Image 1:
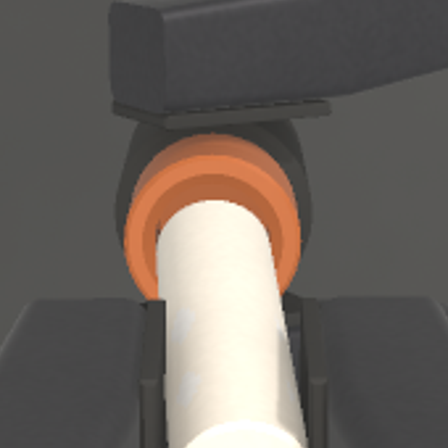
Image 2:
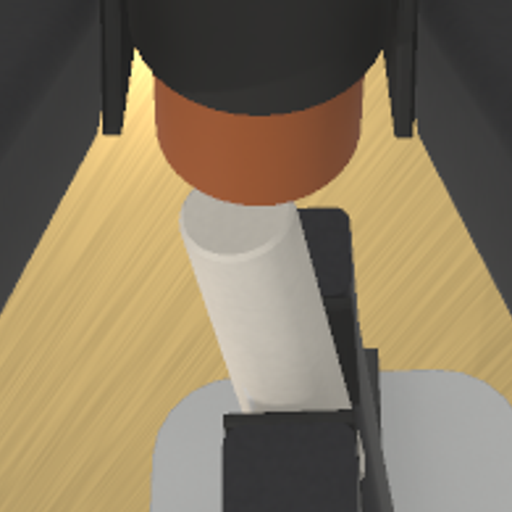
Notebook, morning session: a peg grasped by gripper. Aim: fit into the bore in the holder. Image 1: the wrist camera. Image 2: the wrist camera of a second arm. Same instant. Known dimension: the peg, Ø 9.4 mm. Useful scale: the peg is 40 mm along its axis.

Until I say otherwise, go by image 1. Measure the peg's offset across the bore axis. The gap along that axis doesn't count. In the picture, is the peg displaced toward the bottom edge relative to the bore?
No
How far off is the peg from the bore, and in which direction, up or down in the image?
1.7 mm up
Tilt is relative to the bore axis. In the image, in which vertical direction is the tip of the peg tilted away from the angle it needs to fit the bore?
Up
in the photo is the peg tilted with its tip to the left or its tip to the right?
left
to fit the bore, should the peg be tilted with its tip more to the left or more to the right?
right
